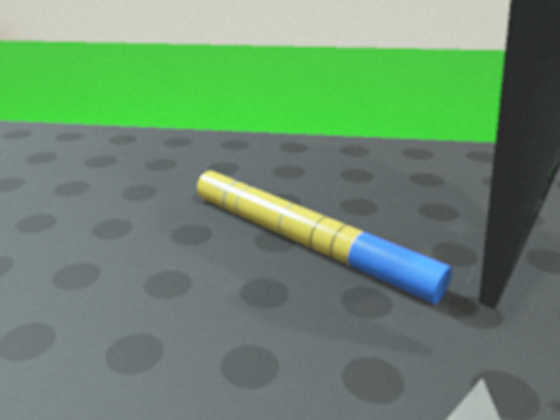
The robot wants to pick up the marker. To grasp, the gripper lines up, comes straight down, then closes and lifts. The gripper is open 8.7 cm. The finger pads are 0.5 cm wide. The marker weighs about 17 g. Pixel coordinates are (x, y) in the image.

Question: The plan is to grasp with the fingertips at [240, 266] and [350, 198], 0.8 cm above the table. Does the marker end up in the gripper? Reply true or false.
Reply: true
